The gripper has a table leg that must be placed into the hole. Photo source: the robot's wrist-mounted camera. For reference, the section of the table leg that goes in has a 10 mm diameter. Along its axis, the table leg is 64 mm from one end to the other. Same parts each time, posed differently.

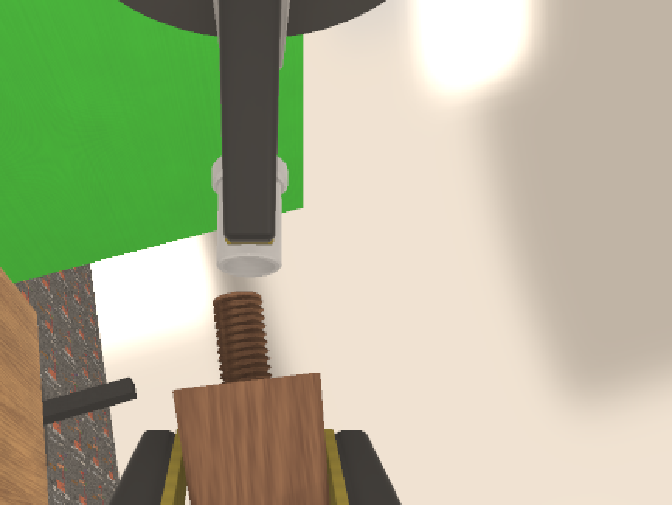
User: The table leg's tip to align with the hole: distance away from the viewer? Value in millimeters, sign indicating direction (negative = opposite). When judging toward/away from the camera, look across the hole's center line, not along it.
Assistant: 10
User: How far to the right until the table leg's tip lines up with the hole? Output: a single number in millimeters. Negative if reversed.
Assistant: 2
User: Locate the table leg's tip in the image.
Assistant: [236, 298]
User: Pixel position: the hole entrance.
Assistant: [249, 267]
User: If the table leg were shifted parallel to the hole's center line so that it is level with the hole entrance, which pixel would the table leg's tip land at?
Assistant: [237, 250]
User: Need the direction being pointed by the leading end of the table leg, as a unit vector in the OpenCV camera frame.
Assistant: [-0.12, -0.96, 0.27]

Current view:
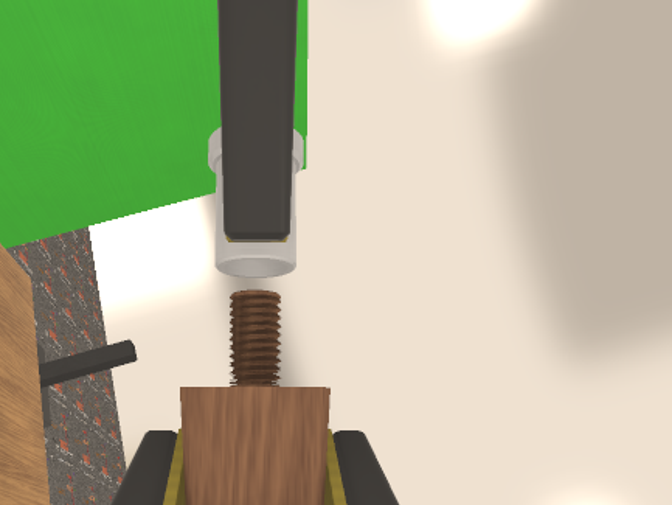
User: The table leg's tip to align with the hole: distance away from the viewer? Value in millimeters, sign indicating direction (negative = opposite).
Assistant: -9
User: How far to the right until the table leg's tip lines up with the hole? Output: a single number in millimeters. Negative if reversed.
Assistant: 0
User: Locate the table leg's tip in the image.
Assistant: [255, 295]
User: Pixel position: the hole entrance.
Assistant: [255, 268]
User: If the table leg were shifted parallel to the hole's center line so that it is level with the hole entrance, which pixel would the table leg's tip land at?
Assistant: [255, 281]
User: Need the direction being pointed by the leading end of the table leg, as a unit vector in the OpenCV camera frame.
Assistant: [0.00, -0.98, 0.19]

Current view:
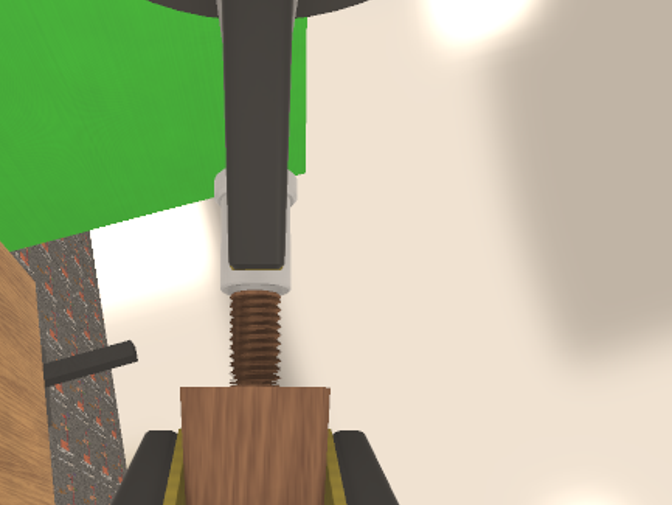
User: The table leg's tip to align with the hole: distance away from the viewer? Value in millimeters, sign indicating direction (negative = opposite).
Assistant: 5
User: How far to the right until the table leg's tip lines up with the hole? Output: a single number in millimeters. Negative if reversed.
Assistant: 0
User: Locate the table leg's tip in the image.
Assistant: [255, 295]
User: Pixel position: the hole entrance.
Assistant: [255, 291]
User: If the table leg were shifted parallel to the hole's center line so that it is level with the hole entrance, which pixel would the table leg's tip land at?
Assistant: [255, 285]
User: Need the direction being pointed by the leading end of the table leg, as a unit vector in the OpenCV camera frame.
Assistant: [0.00, -0.98, 0.19]

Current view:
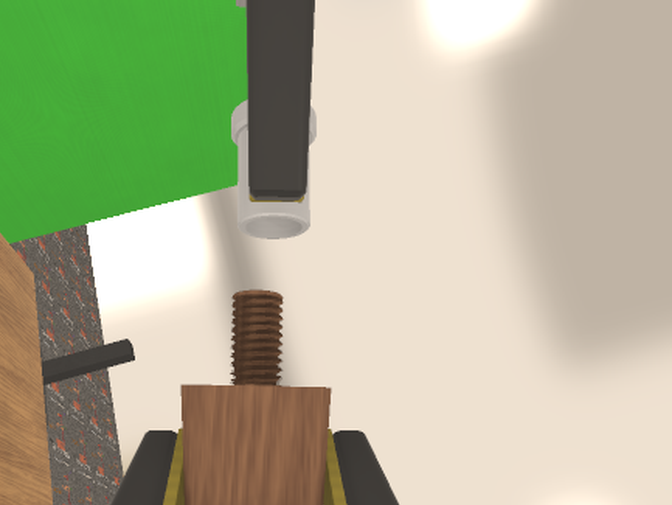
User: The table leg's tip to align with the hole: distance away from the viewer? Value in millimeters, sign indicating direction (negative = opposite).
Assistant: 0
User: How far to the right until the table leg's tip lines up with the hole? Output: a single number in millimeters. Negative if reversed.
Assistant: 3
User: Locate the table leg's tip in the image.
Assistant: [257, 295]
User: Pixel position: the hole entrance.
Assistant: [273, 228]
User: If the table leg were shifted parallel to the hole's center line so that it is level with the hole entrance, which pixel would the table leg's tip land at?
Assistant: [258, 228]
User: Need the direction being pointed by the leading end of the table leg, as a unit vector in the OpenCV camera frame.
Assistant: [0.02, -0.98, 0.21]

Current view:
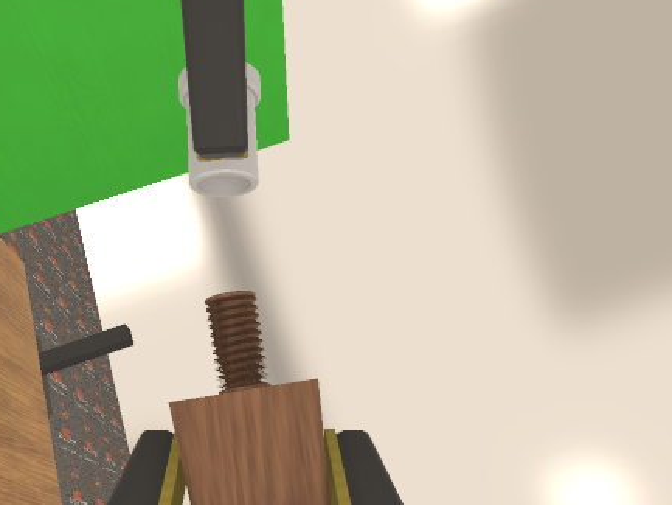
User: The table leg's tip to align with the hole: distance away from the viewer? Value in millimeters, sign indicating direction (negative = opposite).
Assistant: 6
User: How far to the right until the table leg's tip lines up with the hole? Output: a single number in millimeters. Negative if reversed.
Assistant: 0
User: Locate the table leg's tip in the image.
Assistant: [230, 296]
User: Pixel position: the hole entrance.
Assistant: [224, 185]
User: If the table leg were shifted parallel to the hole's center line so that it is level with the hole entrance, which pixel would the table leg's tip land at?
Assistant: [224, 174]
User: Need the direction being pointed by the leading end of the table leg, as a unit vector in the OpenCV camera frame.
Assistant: [-0.16, -0.97, 0.16]

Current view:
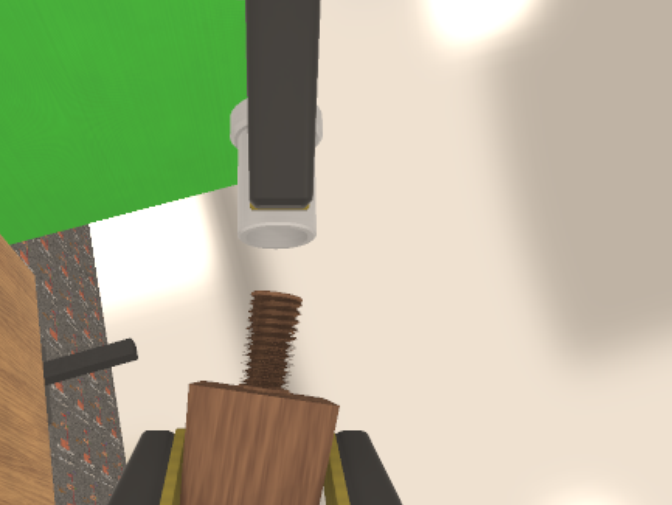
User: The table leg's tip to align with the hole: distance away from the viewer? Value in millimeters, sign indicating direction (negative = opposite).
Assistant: -5
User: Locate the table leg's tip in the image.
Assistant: [277, 295]
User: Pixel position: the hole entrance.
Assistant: [276, 237]
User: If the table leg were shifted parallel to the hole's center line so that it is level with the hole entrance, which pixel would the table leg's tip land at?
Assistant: [276, 246]
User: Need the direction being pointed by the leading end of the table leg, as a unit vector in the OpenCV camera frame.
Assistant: [0.14, -0.98, 0.11]

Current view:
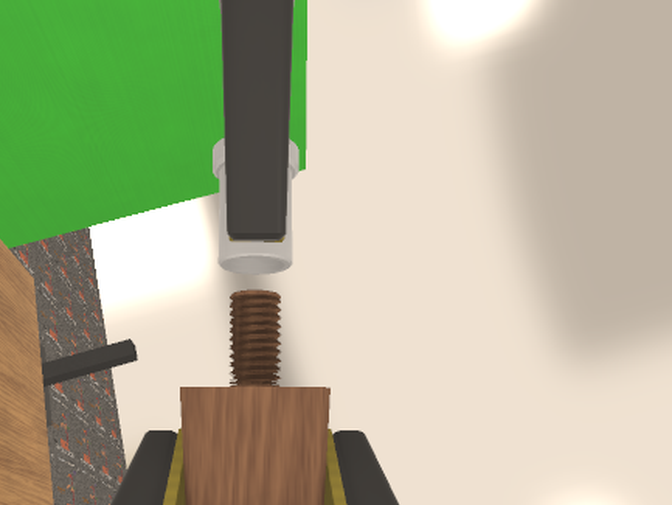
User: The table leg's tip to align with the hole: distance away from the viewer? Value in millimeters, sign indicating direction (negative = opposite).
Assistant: 0
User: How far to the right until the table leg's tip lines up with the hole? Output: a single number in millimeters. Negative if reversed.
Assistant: 0
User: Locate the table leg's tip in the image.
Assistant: [255, 295]
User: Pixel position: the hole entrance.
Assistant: [255, 265]
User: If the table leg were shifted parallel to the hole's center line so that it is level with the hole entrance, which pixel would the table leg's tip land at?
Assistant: [255, 265]
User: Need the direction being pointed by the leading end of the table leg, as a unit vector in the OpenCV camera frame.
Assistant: [0.00, -0.98, 0.19]

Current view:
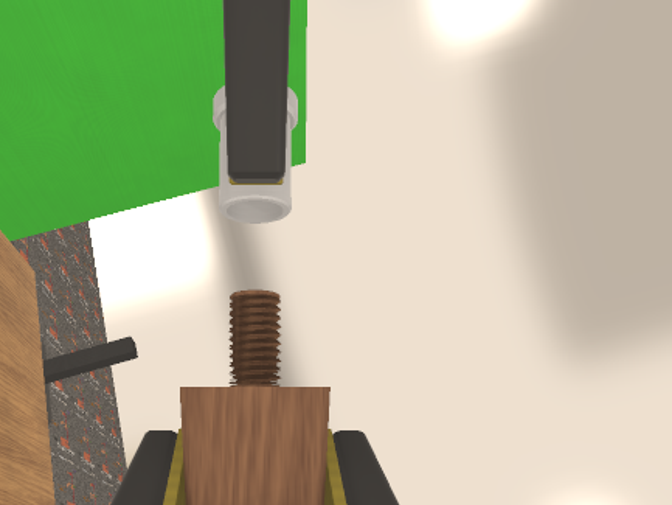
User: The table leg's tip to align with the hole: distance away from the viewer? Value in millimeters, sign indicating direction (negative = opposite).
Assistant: 0
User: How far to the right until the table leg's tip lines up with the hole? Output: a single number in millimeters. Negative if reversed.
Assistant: 0
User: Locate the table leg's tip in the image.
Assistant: [255, 295]
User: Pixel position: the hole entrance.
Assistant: [255, 211]
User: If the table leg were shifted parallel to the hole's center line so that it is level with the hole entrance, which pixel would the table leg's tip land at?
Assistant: [255, 211]
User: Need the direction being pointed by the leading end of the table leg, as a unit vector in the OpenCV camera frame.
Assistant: [0.00, -0.98, 0.20]
